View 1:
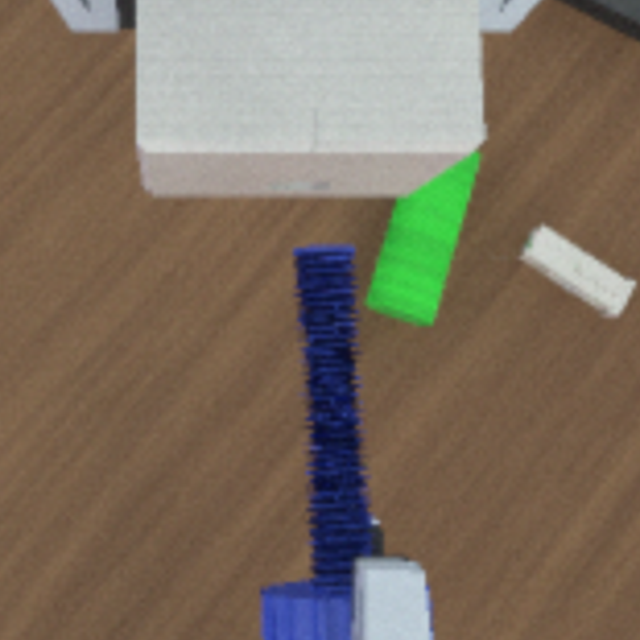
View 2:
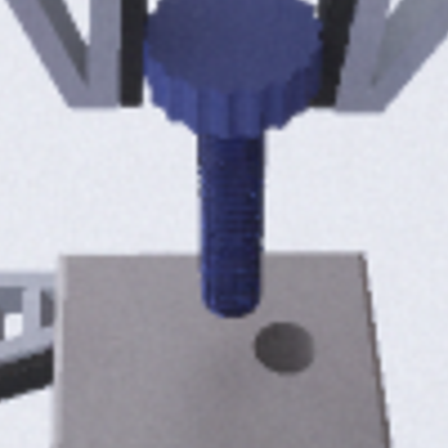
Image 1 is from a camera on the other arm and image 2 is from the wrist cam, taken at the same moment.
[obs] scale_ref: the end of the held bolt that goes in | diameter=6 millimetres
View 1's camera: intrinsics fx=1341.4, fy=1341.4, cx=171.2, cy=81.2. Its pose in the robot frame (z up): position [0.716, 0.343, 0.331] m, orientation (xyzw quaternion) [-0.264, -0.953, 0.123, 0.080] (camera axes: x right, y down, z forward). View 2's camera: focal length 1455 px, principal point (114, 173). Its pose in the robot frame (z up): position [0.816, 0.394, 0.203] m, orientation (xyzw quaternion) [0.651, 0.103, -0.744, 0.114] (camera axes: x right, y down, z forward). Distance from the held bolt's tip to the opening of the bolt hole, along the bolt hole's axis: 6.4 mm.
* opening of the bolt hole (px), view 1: (297, 186)
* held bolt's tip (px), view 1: (323, 248)
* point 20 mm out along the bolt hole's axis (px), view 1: (301, 400)
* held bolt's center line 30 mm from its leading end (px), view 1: (345, 599)
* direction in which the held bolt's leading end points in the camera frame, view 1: [-0.04, -0.97, 0.24]
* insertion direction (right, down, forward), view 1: [0.00, -0.98, 0.20]
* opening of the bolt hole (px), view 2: (285, 347)
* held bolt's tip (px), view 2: (231, 296)
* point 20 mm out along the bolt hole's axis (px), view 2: (301, 220)
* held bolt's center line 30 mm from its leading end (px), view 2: (232, 68)
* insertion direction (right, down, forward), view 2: [0.01, 0.65, 0.76]
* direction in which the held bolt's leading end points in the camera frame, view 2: [0.06, 0.68, 0.73]
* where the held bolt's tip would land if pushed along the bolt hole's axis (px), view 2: (228, 333)
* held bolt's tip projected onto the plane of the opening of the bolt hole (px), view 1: (321, 179)
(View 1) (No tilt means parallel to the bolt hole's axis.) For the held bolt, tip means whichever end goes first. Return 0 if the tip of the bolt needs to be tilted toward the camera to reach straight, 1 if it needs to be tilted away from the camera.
0
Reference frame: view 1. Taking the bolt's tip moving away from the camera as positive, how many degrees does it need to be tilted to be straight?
-2.2°
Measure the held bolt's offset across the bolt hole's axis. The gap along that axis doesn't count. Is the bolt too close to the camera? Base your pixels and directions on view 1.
Yes.
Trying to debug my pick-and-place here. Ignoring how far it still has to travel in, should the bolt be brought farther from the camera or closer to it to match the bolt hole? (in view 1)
Farther
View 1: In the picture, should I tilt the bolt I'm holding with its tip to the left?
No
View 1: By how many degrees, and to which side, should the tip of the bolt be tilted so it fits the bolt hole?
2.3° to the right
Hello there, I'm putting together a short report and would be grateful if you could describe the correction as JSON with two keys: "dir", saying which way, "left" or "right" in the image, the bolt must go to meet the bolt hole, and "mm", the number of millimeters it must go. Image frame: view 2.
{"dir": "right", "mm": 5.7}
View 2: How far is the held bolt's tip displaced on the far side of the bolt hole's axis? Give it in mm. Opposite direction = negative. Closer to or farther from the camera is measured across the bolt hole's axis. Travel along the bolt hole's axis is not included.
0.9
